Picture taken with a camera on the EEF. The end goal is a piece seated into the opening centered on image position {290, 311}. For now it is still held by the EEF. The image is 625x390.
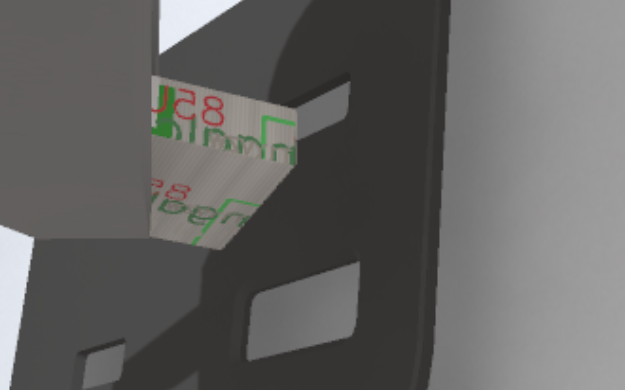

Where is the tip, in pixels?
(258,184)

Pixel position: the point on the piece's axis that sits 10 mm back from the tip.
(167,164)

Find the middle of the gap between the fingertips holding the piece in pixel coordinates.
(100,166)

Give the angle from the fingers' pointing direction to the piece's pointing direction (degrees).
67.3

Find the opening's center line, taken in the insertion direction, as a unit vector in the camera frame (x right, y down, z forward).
[0.81, 0.26, 0.53]

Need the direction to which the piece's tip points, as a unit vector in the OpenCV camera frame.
[0.91, 0.20, 0.36]

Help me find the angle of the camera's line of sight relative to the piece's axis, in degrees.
72.4

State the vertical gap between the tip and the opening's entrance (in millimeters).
12.8

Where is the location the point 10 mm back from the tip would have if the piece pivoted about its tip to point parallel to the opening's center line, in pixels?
(176,158)

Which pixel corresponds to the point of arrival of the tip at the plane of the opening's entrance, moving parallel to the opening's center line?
(355,214)

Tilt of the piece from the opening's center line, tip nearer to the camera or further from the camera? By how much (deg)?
11.6° nearer

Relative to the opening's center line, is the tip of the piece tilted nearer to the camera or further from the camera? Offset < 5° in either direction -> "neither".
nearer

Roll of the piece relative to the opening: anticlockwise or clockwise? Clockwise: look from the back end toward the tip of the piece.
anticlockwise

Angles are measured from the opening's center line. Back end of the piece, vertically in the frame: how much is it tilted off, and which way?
4.4°, down

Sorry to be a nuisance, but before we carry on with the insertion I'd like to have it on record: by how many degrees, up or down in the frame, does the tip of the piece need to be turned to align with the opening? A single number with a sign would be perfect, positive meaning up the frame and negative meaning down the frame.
-4.4°

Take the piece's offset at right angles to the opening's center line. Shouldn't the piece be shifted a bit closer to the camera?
No

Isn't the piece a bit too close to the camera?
Yes
